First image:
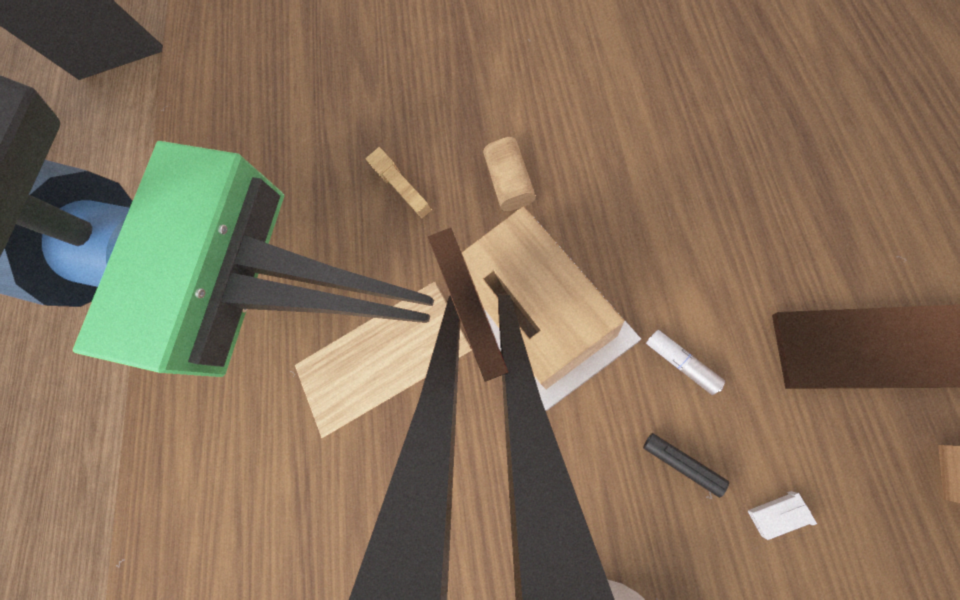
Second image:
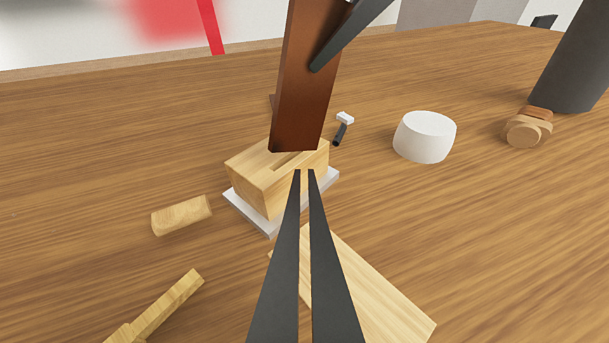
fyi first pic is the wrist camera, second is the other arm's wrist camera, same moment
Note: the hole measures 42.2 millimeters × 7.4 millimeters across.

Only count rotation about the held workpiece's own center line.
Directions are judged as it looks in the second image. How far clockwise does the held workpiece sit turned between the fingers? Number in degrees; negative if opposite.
-21
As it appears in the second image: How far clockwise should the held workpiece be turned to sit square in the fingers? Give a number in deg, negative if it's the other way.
21
